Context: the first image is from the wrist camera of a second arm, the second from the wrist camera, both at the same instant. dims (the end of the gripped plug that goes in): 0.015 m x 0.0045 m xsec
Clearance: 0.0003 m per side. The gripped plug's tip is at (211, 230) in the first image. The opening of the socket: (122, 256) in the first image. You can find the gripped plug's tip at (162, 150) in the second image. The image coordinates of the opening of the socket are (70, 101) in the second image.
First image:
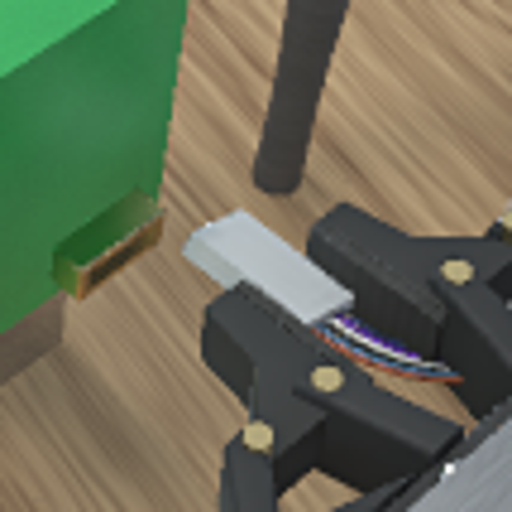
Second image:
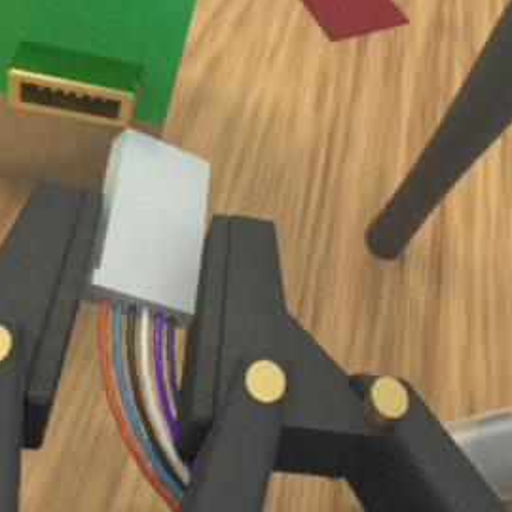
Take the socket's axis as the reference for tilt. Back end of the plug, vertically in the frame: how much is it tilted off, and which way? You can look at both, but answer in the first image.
2°, up

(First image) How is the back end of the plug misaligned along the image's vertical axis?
Tilted up

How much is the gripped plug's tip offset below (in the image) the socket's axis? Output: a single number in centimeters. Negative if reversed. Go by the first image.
-1.29

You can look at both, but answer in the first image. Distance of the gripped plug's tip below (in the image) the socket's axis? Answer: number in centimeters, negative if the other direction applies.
-1.29

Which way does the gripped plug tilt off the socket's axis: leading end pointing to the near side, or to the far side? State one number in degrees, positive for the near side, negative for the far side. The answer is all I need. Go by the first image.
1

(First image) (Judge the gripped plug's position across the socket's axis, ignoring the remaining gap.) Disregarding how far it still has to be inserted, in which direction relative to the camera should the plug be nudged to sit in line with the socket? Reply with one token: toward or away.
toward

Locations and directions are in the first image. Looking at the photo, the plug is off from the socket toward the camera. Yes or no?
No

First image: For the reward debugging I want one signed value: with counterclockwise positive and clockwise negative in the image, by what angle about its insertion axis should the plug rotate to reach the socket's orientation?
23°

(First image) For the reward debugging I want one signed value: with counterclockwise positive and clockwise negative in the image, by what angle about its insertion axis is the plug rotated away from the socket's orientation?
-23°

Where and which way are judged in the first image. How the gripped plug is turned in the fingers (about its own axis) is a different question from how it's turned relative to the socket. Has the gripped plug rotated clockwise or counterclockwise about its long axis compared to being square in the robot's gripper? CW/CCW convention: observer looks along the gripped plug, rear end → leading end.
clockwise
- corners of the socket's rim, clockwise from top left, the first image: (89, 272), (157, 223), (154, 241), (87, 291)
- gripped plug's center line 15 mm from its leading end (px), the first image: (279, 283)
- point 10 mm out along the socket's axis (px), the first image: (165, 294)
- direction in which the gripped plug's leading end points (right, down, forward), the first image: [-0.69, -0.60, 0.40]
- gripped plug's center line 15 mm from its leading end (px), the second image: (149, 237)
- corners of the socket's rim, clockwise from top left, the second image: (20, 81), (121, 101), (117, 120), (19, 101)
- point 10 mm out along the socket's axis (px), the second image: (52, 153)
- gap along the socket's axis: 0.53 cm
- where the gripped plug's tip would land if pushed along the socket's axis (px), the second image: (167, 124)
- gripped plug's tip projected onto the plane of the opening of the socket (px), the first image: (189, 211)
